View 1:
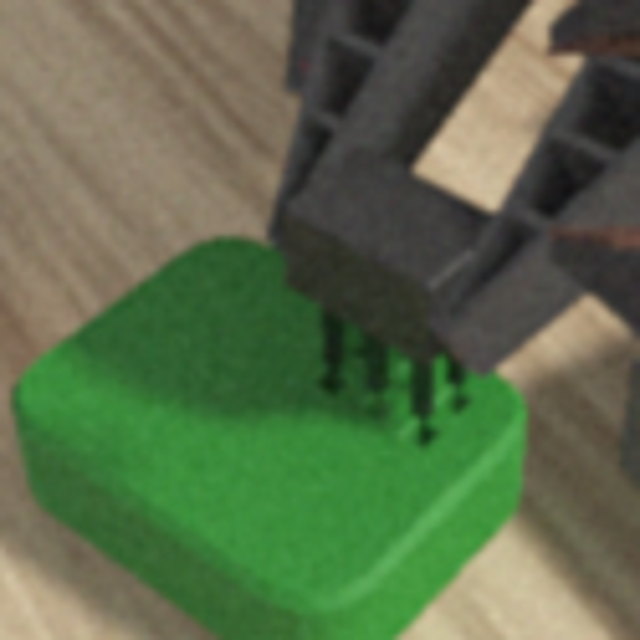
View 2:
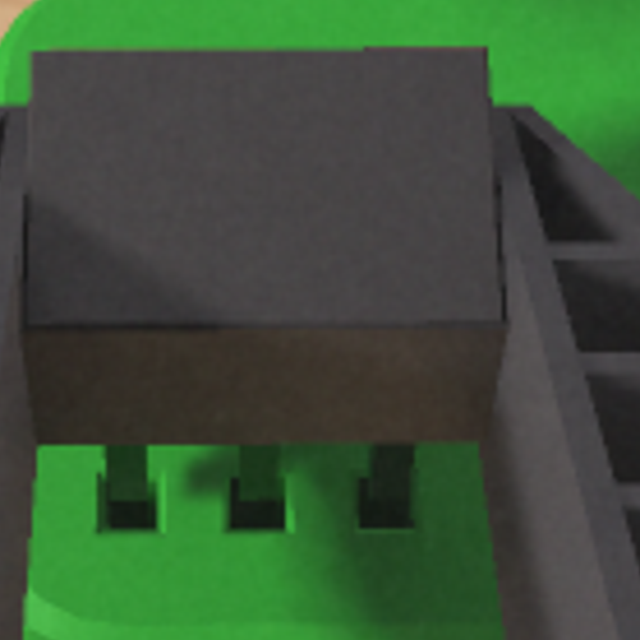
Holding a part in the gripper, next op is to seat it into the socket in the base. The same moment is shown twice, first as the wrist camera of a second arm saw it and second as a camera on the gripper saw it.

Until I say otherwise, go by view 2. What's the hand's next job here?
It's lined up and straight, so guide it straight in.
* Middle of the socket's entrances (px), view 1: [394, 390]
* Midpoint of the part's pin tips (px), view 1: [395, 371]
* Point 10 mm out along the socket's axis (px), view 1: [394, 341]
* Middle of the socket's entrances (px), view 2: [257, 441]
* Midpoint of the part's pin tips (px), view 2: [257, 421]
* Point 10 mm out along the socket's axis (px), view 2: [258, 373]
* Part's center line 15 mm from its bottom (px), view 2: [259, 311]
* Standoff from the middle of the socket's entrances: 3.7 mm
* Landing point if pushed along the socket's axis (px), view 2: [257, 445]
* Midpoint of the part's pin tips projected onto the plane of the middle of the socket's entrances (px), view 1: [395, 389]
